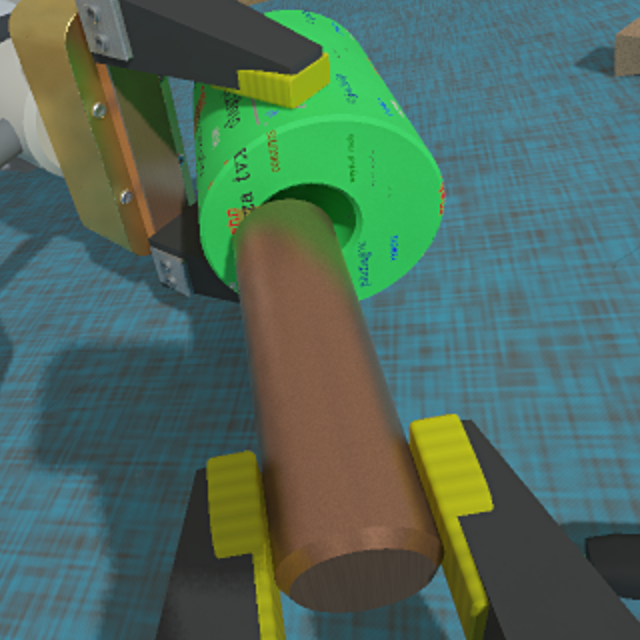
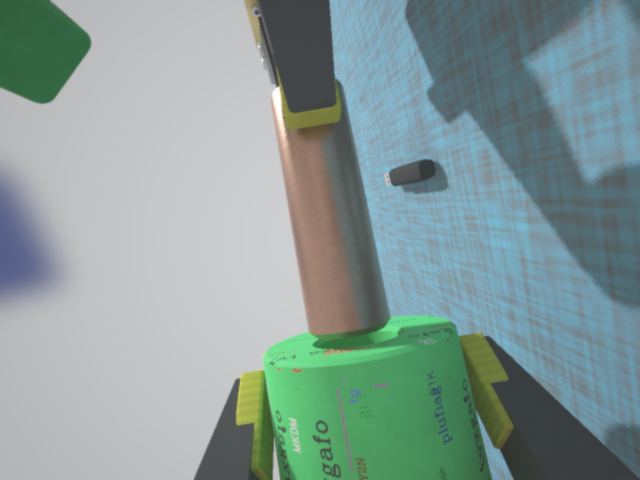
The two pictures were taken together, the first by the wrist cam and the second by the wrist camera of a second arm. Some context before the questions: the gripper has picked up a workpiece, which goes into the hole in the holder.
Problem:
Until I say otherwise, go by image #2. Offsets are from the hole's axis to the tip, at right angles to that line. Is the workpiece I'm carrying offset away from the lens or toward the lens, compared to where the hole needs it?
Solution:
It's offset toward the lens.
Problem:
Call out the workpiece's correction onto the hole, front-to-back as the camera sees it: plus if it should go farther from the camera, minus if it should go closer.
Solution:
+6.2 mm
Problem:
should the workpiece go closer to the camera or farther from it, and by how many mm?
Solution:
farther from the camera, 6.2 mm
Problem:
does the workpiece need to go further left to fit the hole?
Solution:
no
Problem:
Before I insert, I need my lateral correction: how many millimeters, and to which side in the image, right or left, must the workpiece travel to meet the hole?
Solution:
2.0 mm, right
